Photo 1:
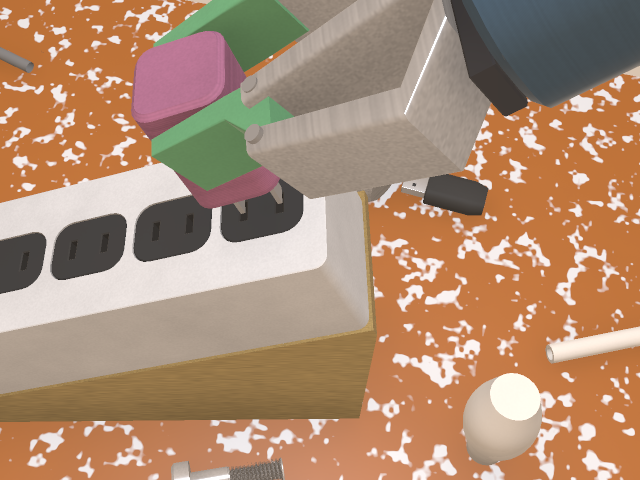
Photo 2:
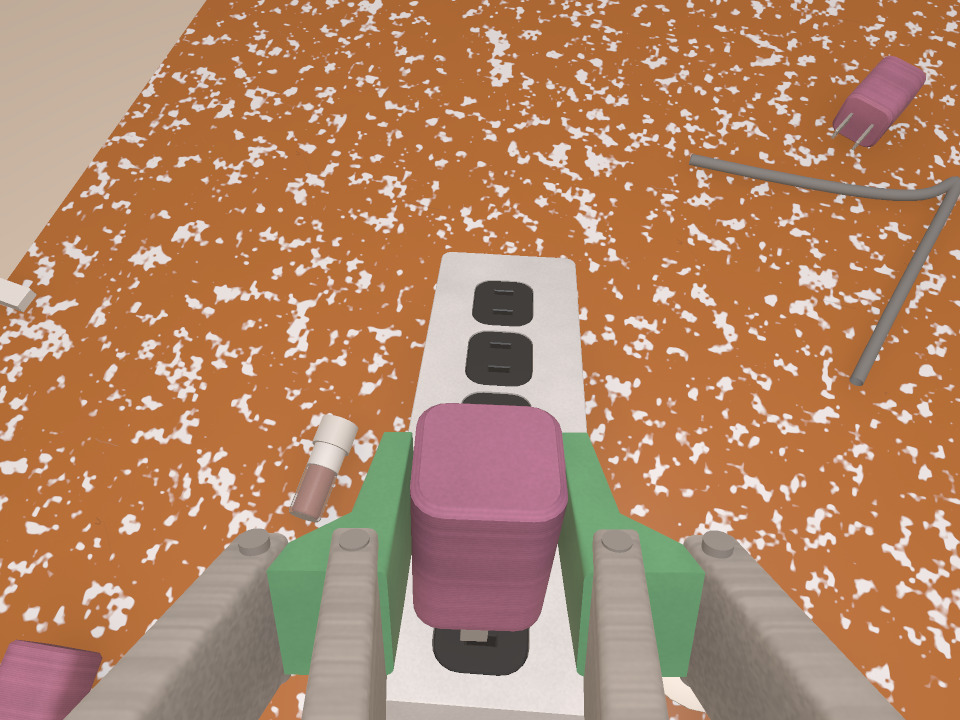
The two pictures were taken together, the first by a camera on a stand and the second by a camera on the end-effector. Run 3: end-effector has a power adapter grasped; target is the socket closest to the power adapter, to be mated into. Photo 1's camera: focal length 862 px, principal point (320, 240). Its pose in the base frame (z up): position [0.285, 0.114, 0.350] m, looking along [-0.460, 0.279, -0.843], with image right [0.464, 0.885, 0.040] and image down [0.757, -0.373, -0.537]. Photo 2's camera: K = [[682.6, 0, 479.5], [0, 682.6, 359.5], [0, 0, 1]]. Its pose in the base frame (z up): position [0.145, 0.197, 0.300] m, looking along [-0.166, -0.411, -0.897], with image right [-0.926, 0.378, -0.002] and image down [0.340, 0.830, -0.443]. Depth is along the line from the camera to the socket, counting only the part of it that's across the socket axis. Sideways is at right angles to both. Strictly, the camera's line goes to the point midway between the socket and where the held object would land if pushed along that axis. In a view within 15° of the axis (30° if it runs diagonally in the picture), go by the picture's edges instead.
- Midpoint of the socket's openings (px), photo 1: (261, 206)
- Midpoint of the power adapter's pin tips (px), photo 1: (261, 201)
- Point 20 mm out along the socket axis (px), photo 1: (236, 172)
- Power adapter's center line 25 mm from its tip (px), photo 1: (230, 154)
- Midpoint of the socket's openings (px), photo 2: (482, 615)
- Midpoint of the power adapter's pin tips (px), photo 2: (473, 613)
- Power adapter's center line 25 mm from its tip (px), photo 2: (479, 558)
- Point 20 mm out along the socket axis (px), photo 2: (484, 572)
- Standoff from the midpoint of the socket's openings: 5.6 mm
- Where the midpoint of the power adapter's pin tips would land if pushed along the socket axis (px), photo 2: (473, 624)
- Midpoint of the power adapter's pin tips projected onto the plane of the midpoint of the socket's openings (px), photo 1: (268, 210)
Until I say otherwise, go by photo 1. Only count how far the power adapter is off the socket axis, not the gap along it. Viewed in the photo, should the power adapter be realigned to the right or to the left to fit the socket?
Left
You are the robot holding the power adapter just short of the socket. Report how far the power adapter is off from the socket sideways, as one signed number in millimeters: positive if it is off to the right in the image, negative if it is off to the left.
+1.2 mm
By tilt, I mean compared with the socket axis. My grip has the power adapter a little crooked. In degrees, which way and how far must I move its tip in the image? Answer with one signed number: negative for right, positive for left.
-2°
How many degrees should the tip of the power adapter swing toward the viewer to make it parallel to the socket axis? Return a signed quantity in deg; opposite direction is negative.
-1
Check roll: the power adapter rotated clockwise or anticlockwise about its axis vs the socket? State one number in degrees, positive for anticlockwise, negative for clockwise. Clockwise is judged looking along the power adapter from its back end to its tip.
+3
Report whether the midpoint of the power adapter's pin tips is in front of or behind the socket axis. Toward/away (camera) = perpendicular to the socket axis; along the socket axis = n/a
In front
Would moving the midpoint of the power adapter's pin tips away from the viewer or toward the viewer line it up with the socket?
Away
